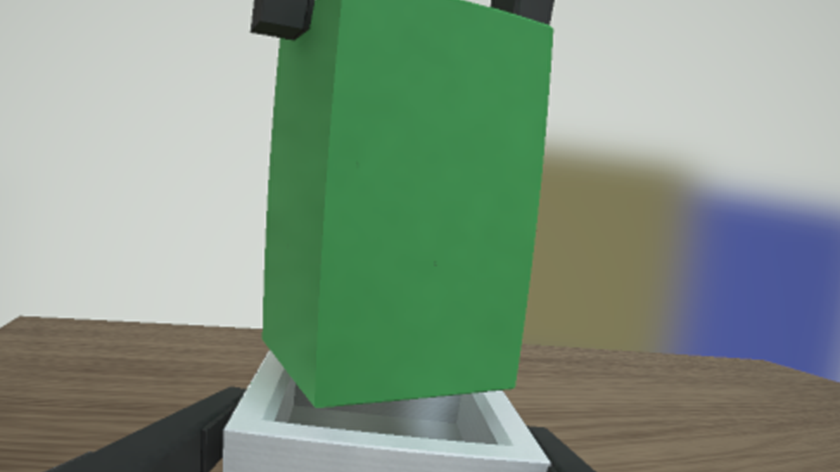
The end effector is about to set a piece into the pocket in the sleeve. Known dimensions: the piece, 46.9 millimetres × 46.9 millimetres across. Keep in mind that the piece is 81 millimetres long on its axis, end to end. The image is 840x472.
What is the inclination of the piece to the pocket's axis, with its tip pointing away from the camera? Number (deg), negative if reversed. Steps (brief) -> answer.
If it were straight, the piece would be seen about 73° from end-on
It's seen about 72° from end-on
Its back end leans 73 - 72 = 1° toward the camera, so its tip points away from the camera
Answer: 1

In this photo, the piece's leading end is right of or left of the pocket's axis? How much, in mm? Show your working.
Tip at (378,364), pocket at (385,391)
Gap along the axis ≈ 6.6 mm
Pushed straight in, it lands at (375,390)
Its miss has a component of 10.4 px left
Scale that way ≈ 4.1 px/mm
Offset = 10.4 / 4.1 = 2.5 mm
Answer: left, 2.5 mm

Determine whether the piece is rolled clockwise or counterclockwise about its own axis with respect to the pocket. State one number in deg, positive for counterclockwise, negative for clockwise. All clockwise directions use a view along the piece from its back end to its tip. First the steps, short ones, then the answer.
Across its tip, its midline runs from (286,370) to (460,359)
Matched to the pocket, that would run from (284,358) to (472,370)
So it's rolled about 22° counterclockwise
Answer: 22

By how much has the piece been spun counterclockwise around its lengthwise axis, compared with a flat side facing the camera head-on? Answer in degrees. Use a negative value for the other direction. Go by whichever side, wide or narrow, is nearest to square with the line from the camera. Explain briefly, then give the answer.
Across its tip, its midline runs from (286,370) to (460,359)
Square to the camera, that would run from (284,357) to (472,371)
So it's rolled about 25° counterclockwise
Answer: 25

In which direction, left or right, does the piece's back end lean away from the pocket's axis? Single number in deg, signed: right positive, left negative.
-3

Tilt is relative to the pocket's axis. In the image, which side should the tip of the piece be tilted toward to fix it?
Left
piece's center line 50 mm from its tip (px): (395,152)
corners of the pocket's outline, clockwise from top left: (298,353), (465,372), (503,441), (272,417)
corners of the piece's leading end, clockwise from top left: (264,342), (419,335), (511,389), (316,408)
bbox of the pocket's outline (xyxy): [272, 353, 503, 441]
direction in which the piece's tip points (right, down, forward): [-0.08, 0.96, 0.28]
